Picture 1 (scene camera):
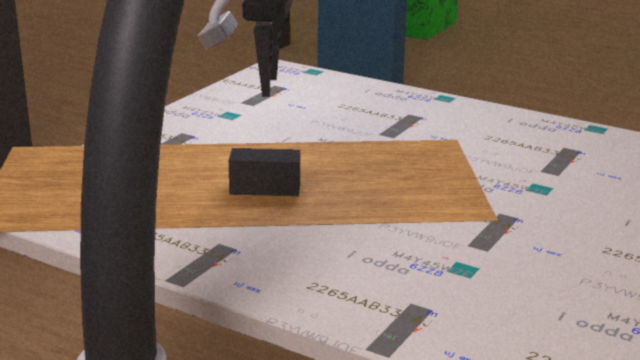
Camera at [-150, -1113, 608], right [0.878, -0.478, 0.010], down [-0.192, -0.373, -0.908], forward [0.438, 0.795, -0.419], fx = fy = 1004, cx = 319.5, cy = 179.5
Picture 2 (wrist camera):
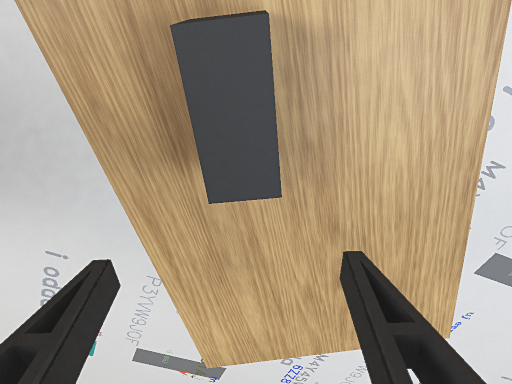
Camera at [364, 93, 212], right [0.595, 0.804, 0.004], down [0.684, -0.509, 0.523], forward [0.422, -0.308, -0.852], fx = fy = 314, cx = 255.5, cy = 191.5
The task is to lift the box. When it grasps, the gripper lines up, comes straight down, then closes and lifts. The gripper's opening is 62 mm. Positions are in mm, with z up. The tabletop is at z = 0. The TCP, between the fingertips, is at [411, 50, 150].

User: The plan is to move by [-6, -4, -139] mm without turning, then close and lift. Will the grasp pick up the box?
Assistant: Yes

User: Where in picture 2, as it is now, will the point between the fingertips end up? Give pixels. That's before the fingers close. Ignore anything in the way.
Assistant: [231, 109]

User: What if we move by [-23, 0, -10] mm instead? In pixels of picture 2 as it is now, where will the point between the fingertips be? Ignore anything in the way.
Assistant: [178, 194]

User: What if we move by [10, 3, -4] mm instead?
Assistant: [259, 275]

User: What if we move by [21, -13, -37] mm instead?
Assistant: [242, 246]

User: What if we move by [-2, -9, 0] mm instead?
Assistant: [198, 278]

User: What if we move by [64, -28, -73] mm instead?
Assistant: [269, 261]

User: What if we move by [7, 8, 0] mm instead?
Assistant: [267, 270]

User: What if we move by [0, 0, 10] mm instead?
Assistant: [225, 298]

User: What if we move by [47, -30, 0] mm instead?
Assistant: [245, 378]
